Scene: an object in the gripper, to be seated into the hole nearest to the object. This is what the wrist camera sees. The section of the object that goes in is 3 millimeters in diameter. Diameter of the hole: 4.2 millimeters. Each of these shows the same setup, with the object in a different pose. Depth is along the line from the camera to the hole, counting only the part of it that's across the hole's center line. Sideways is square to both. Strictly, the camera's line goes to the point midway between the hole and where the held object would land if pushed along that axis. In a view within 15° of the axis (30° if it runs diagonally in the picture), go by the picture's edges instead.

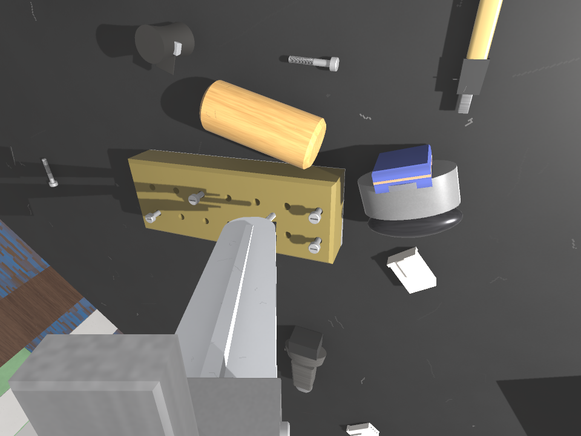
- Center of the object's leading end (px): (273, 215)
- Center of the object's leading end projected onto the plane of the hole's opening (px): (281, 205)
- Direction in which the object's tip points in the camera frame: [0.35, -0.38, 0.86]

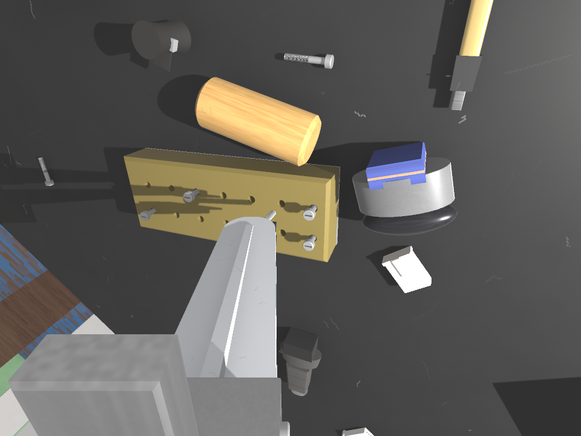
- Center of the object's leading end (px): (273, 212)
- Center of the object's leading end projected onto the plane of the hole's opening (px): (281, 203)
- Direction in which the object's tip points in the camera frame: [0.35, -0.43, 0.83]

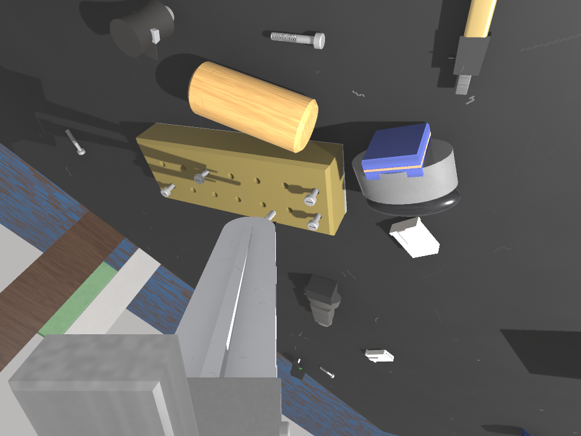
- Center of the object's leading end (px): (273, 212)
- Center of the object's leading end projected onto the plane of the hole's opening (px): (290, 188)
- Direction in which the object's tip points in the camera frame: [0.35, -0.43, 0.83]

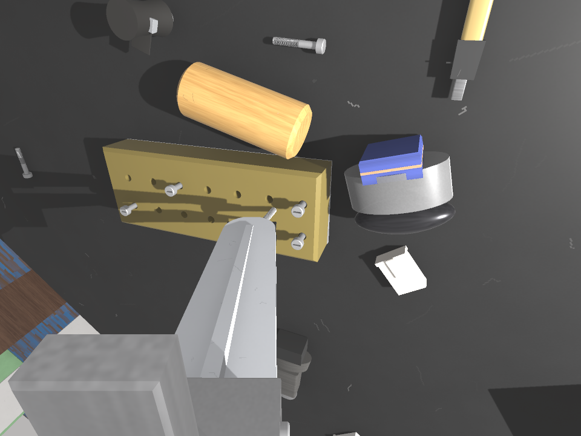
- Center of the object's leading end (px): (273, 209)
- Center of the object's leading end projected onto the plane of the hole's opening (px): (274, 208)
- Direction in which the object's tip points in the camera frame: [0.38, -0.50, 0.78]

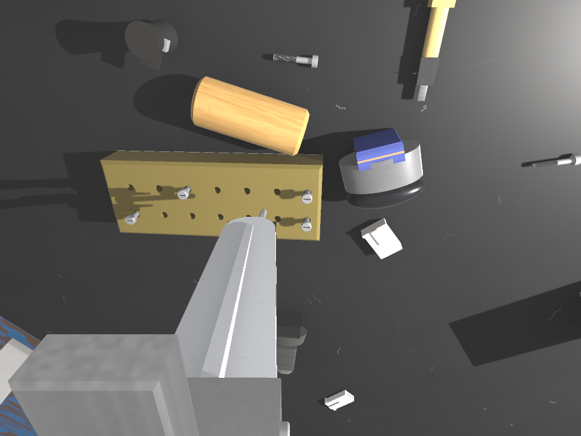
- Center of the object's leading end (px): (263, 211)
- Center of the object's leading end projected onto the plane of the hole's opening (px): (271, 190)
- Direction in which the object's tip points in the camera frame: [0.09, -0.45, 0.89]

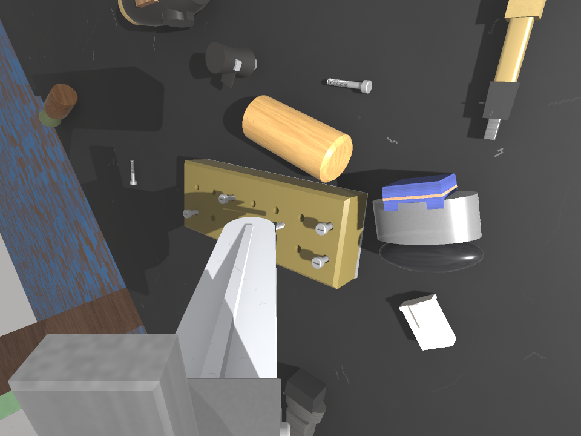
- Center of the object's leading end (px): (282, 224)
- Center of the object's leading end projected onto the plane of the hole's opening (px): (301, 219)
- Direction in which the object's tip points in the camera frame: [0.63, -0.15, 0.76]

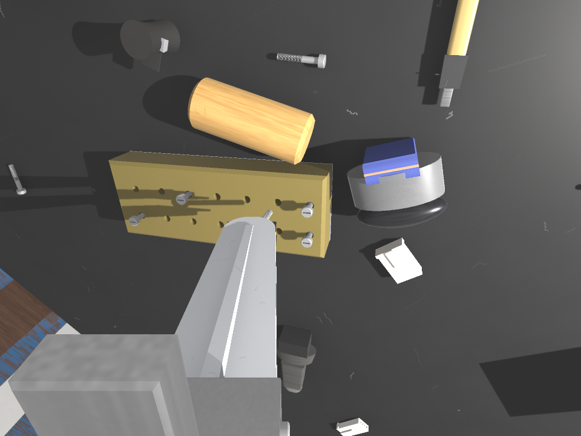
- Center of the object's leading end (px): (269, 212)
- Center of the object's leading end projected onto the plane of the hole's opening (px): (276, 202)
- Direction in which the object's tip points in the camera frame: [0.26, -0.45, 0.86]

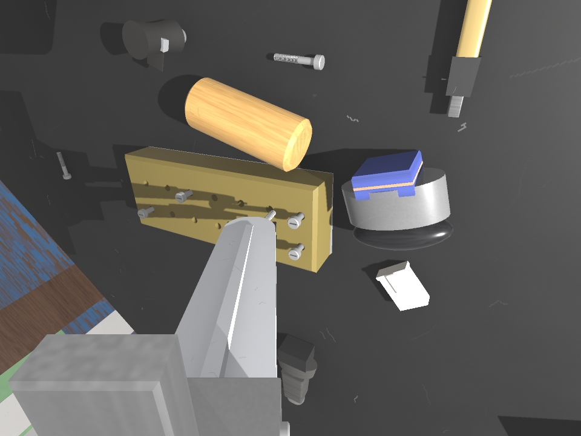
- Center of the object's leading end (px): (273, 212)
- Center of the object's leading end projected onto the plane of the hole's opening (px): (275, 210)
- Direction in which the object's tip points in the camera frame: [0.35, -0.43, 0.83]
